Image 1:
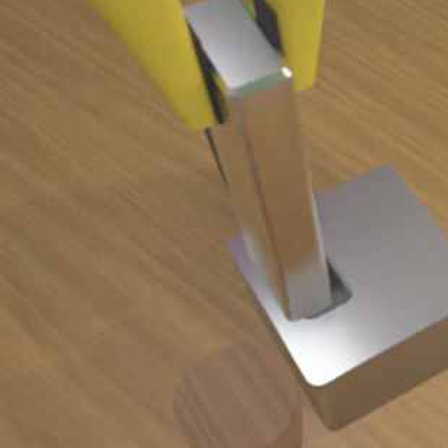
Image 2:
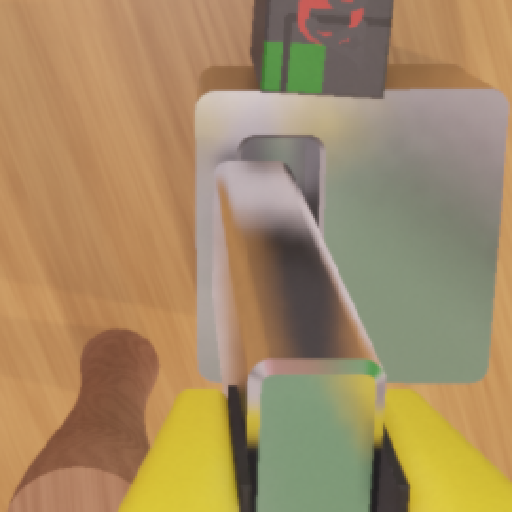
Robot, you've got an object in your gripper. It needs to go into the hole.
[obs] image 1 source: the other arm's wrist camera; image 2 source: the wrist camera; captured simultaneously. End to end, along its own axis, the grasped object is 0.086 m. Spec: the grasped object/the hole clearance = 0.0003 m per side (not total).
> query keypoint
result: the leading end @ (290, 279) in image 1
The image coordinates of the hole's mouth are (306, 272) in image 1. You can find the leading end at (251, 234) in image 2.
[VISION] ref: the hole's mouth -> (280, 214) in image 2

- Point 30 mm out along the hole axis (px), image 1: (287, 208)
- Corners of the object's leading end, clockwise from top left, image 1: (252, 255), (289, 239), (330, 304), (292, 322)
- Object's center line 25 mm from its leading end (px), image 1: (277, 226)
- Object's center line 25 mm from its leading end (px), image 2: (262, 281)
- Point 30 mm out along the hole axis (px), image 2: (291, 267)
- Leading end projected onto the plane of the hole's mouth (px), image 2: (250, 227)
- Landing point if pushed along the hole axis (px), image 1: (293, 286)

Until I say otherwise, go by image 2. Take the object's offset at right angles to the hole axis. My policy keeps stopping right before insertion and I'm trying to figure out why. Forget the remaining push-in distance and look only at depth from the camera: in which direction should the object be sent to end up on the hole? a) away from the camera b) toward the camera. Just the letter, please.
b

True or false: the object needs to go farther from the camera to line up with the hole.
False

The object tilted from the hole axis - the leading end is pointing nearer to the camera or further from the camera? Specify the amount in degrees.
1° nearer

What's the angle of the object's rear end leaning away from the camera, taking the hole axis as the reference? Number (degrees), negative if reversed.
1

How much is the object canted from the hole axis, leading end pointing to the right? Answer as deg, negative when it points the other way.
-2

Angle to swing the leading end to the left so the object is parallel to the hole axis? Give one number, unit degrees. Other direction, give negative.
-2
